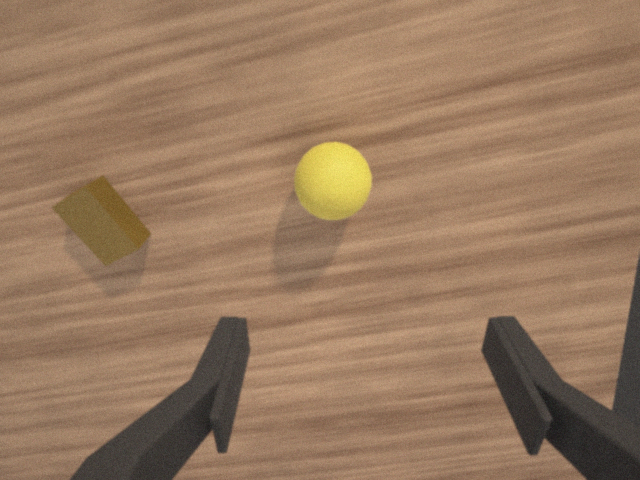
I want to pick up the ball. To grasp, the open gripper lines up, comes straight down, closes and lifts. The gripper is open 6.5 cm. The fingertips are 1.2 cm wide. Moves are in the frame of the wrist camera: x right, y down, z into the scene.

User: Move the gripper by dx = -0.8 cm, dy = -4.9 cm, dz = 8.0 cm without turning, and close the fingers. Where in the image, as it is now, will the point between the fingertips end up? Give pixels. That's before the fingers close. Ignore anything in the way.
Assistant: (330, 190)

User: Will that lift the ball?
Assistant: No.

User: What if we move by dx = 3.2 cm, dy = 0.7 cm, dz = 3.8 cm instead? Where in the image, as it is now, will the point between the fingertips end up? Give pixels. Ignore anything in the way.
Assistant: (440, 329)

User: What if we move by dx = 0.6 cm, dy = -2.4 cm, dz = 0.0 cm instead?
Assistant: (385, 246)
